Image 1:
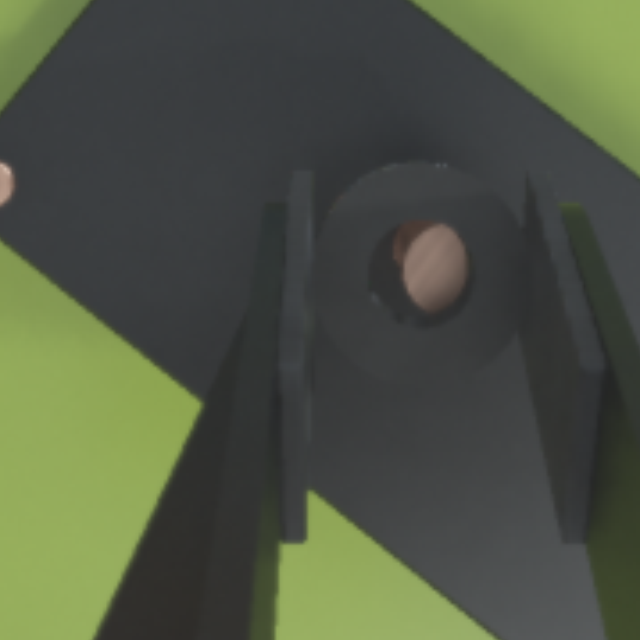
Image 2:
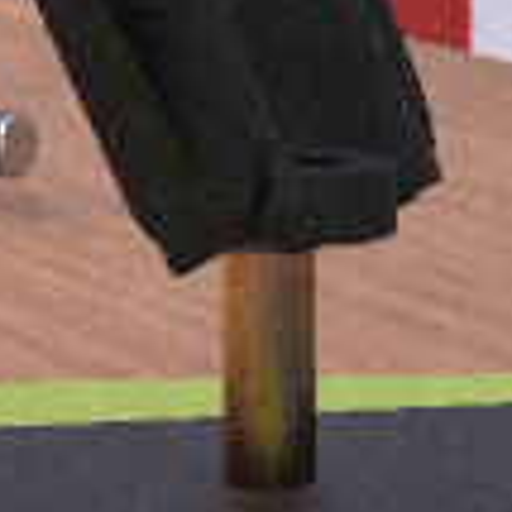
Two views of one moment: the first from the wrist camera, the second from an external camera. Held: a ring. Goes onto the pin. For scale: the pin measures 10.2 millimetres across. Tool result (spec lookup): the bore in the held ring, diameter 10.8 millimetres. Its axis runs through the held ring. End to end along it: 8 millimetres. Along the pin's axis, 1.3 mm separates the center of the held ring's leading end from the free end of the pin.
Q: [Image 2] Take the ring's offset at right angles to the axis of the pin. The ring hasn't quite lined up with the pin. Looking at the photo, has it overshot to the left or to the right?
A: It has overshot to the right.
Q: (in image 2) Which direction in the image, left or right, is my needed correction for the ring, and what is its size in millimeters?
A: Left, 2.9 mm
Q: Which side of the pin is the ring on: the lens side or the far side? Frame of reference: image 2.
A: the far side
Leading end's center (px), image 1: (416, 265)
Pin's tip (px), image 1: (451, 270)
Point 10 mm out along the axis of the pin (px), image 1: (460, 282)
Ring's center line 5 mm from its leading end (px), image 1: (419, 270)
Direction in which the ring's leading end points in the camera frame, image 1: [0.00, 0.09, 1.00]
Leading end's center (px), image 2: (296, 231)
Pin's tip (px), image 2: (269, 246)
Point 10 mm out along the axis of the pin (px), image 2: (270, 155)
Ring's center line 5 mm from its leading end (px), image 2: (296, 186)
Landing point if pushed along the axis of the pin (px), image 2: (296, 242)
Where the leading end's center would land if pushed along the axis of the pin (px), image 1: (416, 264)
